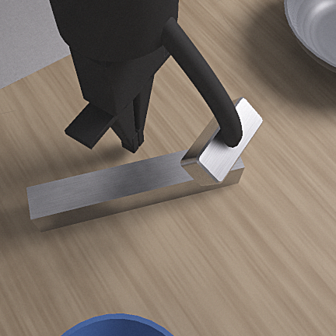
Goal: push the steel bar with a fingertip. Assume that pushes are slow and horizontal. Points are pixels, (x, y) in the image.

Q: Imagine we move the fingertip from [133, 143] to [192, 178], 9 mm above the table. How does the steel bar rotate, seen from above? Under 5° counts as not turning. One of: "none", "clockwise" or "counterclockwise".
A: clockwise

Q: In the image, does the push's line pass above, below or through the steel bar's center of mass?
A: Above it

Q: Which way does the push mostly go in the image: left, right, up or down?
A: right
